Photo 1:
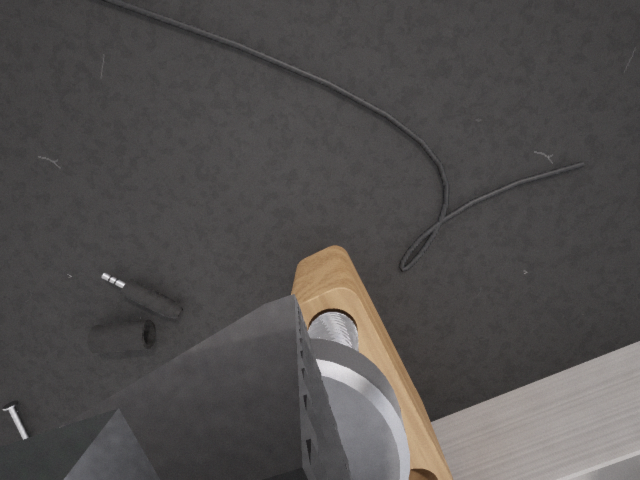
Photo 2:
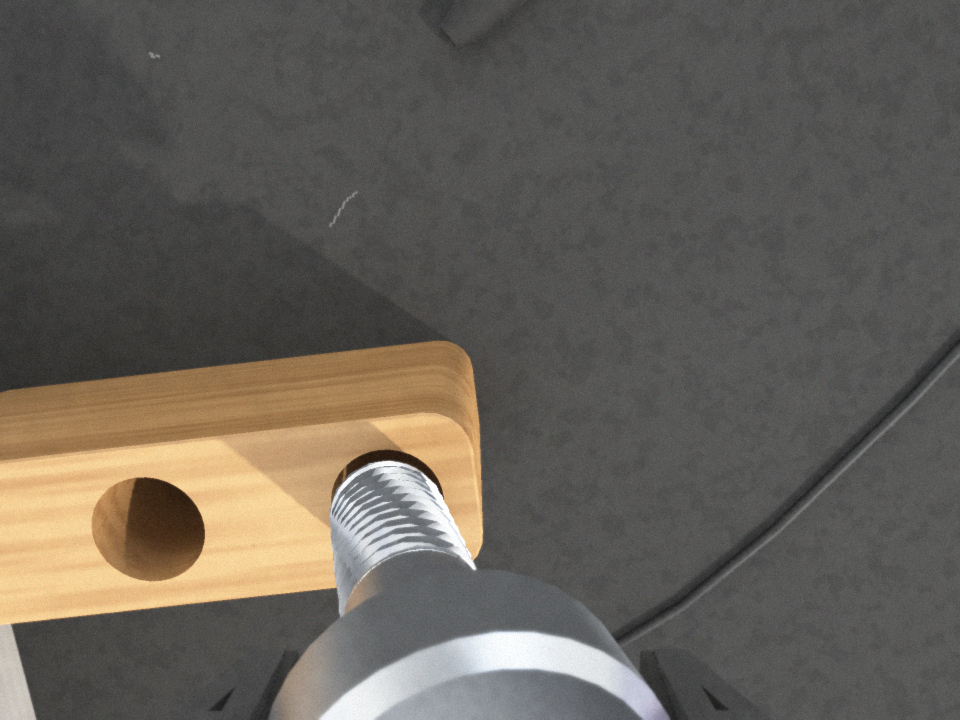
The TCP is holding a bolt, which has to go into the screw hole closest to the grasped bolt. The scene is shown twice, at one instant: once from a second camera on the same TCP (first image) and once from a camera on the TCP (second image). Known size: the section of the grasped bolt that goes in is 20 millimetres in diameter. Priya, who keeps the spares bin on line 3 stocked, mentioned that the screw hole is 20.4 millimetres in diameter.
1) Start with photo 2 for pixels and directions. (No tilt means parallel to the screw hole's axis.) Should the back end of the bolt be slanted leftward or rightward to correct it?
It should be slanted leftward.
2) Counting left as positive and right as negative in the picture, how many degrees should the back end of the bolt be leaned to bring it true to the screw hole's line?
11.9°
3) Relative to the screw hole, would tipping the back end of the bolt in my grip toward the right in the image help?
No
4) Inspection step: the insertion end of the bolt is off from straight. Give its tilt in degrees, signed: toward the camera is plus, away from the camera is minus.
-4.8°
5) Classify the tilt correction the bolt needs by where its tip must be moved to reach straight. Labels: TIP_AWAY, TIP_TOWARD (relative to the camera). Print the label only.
TIP_TOWARD
